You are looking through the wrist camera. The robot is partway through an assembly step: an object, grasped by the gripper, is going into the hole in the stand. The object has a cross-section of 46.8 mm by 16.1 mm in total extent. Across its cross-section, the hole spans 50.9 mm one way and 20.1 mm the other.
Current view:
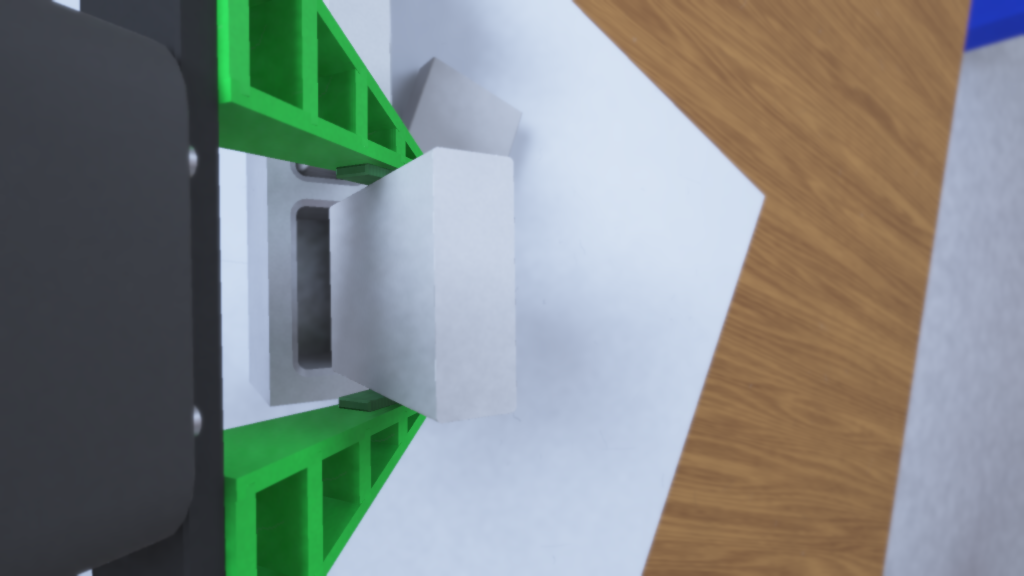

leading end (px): (359, 288)
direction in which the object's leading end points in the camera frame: [-0.52, 0.00, 0.85]
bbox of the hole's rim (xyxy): [297, 204, 364, 371]
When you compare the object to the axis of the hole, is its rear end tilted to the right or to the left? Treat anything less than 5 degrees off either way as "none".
none
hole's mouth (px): (332, 288)
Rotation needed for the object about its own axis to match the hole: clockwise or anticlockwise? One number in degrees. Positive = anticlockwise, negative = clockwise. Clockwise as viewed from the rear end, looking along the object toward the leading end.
0
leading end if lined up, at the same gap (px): (348, 288)
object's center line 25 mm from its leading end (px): (388, 287)
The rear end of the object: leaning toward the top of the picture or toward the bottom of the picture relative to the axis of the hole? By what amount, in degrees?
up, 1 degree
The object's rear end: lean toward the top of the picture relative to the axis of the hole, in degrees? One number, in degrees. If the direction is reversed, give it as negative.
+1
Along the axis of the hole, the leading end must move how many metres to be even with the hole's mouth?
Hard to tell when looking along the axis: probably 0.0100 to 0.0280 m. A side view would help.
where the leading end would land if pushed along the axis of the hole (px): (341, 288)
